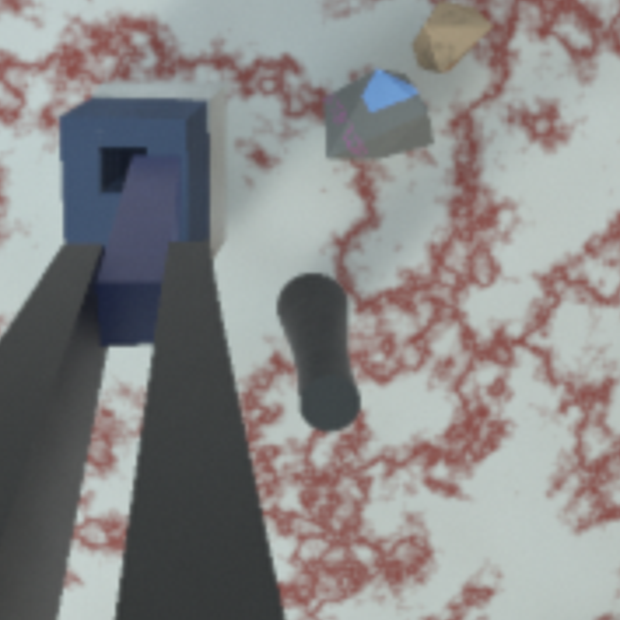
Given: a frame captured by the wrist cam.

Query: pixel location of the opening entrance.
(123, 170)
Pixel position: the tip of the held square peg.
(157, 179)
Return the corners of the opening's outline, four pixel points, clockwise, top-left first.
(100, 146), (146, 148), (147, 194), (102, 192)
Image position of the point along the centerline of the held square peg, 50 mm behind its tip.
(142, 263)
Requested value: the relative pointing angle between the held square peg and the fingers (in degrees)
0°
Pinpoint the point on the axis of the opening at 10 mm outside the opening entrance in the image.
(110, 182)
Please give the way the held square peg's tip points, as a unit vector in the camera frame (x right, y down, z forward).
[0.00, -0.31, 0.95]
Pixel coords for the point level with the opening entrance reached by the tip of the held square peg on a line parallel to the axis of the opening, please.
(171, 165)
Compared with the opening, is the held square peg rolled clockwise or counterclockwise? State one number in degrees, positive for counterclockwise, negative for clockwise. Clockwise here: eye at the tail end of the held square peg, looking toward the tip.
1
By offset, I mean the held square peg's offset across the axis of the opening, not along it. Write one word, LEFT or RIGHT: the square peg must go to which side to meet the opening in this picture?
LEFT
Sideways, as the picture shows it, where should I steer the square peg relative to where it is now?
Further left
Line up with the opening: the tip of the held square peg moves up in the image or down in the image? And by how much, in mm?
down, 1.5 mm
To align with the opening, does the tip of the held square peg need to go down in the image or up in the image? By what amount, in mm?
down, 1.5 mm
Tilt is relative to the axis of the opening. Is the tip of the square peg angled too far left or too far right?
Too far left
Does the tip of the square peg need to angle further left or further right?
Further right
